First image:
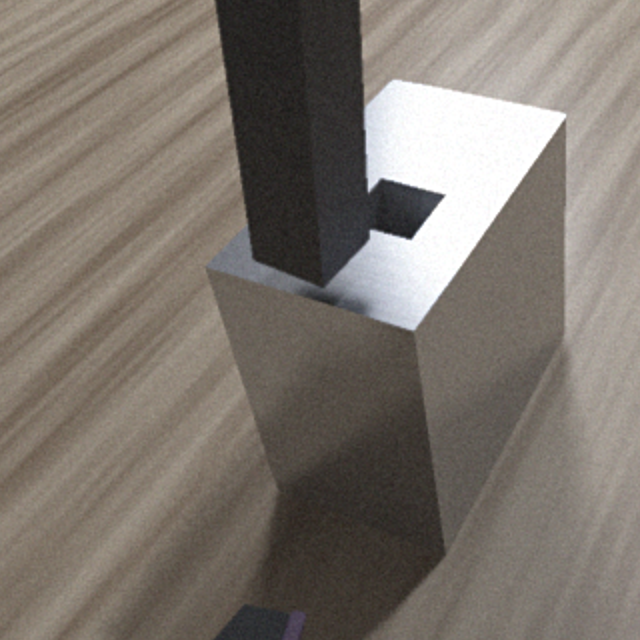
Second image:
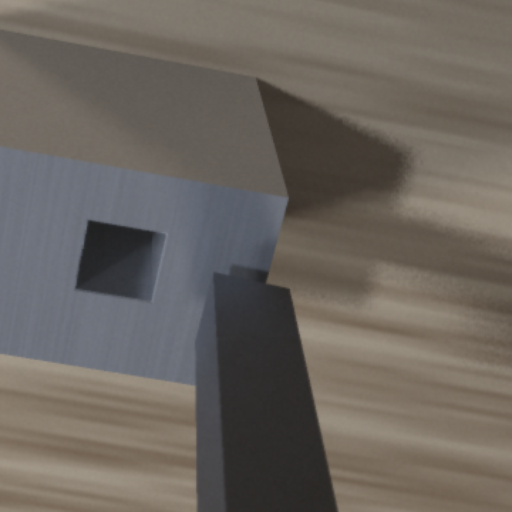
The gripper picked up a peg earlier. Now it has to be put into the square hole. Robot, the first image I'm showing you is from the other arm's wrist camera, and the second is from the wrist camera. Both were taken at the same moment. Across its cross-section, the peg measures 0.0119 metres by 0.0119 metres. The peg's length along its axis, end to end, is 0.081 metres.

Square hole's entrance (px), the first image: (395, 207)
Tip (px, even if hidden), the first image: (312, 252)
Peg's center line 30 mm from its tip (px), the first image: (295, 67)
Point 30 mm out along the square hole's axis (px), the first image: (371, 40)
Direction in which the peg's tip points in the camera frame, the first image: [-0.05, 0.78, 0.62]
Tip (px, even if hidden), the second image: (241, 313)
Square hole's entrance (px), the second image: (120, 262)
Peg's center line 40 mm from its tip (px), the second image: (259, 473)
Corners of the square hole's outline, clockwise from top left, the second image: (88, 220), (166, 234), (151, 302), (75, 289)
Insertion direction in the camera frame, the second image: [0.00, -0.35, 0.94]
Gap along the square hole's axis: 0.0057 m
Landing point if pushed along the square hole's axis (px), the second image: (239, 294)
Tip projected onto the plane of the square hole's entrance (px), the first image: (319, 281)
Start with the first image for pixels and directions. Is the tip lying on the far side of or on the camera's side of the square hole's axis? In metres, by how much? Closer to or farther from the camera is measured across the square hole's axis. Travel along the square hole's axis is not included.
Camera's side, 0.0142 m
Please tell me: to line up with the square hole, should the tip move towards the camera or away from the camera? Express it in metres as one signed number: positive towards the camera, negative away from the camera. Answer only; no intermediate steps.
-0.0142
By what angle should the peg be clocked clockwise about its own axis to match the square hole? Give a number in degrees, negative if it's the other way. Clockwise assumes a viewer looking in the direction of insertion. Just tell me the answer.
-1
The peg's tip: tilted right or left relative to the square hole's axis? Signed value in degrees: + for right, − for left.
-5
